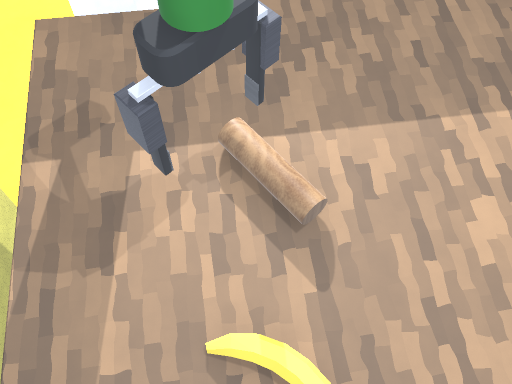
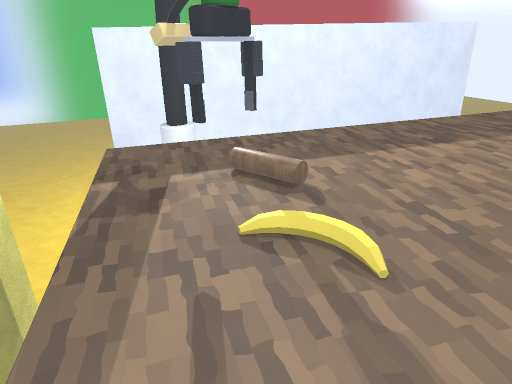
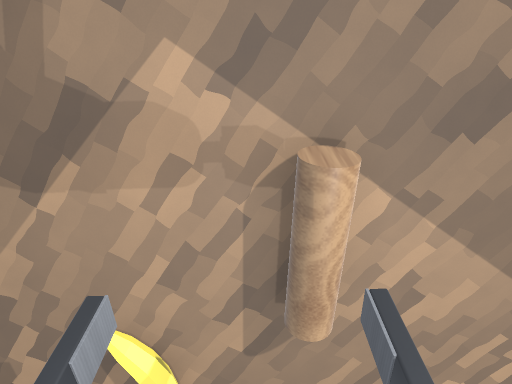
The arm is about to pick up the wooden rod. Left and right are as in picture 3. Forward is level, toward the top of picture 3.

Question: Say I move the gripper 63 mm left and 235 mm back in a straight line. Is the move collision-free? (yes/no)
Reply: yes
